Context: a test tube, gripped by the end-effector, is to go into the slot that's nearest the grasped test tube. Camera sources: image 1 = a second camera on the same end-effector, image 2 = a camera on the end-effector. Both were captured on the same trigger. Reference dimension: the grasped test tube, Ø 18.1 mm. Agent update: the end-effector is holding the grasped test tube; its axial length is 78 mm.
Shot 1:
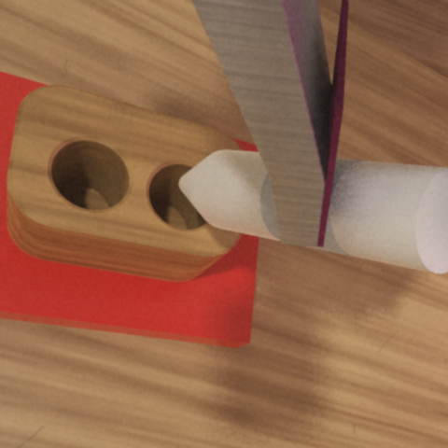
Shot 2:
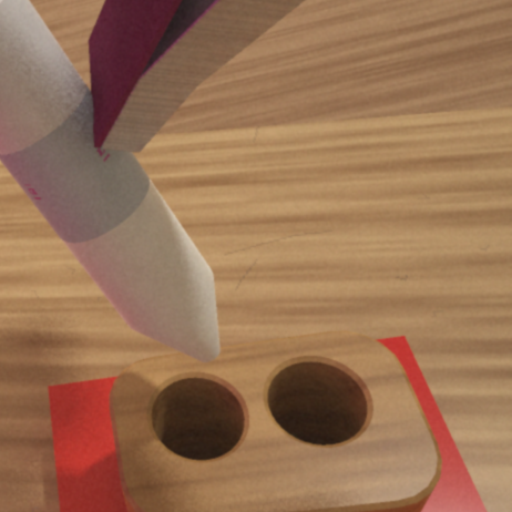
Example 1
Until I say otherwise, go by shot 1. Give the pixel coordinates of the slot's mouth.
[184, 195]

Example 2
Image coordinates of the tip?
[186, 184]

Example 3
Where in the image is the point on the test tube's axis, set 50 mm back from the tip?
[330, 205]

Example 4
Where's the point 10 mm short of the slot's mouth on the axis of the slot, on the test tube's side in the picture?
[193, 183]

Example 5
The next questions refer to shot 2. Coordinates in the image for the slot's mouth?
[197, 415]

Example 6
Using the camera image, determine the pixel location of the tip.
[209, 353]

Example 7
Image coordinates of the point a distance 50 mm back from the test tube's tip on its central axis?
[67, 157]

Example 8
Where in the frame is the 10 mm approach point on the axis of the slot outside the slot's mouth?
[196, 392]

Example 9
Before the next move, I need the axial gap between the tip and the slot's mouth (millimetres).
17.8 mm

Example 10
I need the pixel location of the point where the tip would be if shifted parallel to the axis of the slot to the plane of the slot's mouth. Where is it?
[209, 397]

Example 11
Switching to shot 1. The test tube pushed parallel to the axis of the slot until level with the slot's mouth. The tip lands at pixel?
[170, 205]

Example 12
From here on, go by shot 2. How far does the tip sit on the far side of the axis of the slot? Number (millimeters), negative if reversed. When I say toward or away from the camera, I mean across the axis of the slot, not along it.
+4.3

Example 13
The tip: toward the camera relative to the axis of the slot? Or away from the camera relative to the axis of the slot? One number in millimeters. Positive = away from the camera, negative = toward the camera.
+4.3

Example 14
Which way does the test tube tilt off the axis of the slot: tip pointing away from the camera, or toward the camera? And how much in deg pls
toward, 14 degrees

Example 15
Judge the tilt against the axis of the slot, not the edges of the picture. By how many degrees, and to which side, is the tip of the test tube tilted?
26° to the right

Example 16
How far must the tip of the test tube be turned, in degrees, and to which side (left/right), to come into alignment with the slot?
26 degrees, left
